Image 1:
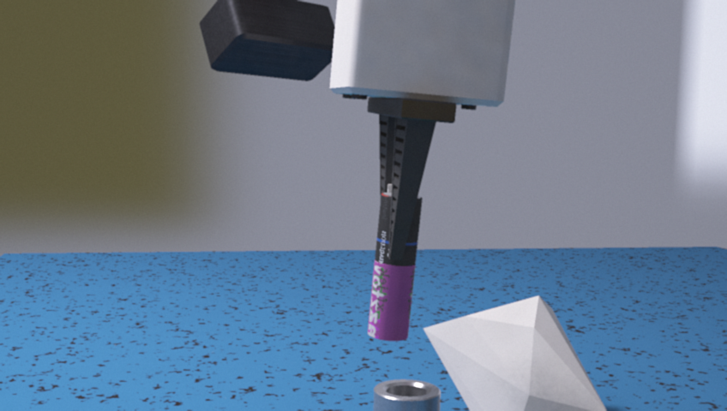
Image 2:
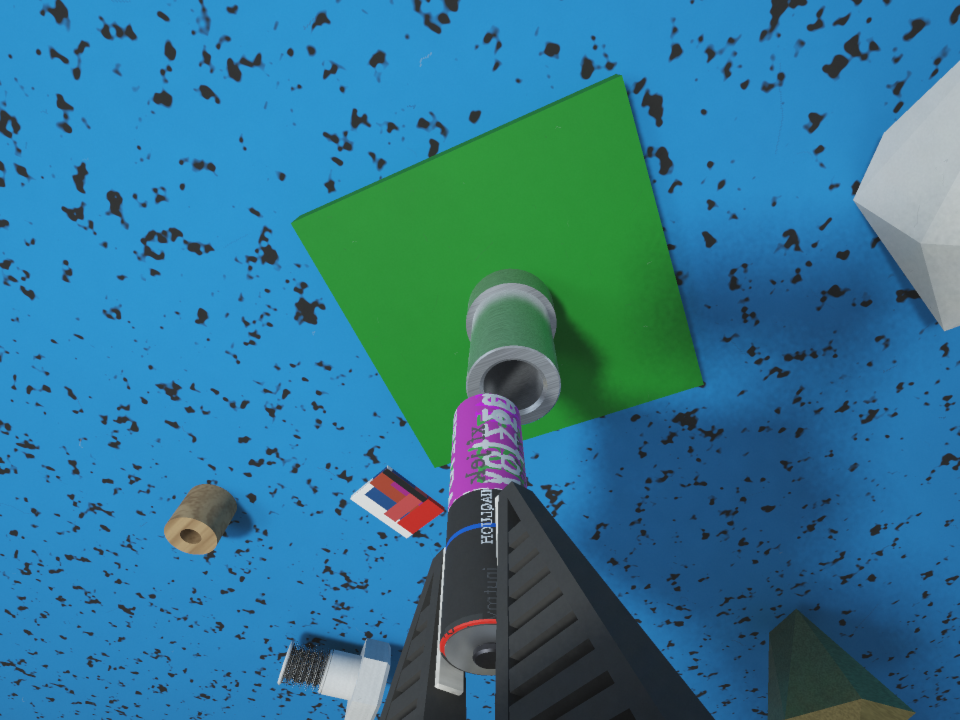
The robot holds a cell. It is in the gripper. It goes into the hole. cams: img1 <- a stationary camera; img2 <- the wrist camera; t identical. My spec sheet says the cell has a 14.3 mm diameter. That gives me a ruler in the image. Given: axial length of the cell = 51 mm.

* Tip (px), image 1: [387, 335]
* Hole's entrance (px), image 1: [407, 389]
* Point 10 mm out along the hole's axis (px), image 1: [407, 361]
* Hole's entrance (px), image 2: [513, 388]
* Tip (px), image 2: [487, 419]
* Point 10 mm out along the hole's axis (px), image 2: [514, 411]
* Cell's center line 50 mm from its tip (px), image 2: [490, 651]
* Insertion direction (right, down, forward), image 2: [0.03, -0.49, 0.87]
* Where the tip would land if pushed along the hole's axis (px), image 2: [488, 373]
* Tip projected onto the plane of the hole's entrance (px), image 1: [386, 389]

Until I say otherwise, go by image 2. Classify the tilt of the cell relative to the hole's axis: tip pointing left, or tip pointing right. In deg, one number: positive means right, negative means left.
-1.9

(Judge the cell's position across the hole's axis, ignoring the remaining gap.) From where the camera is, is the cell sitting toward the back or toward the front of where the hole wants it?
front

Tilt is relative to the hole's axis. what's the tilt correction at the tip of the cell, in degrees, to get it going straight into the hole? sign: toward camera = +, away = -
-4.0°

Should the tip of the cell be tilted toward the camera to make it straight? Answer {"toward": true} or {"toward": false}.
{"toward": false}
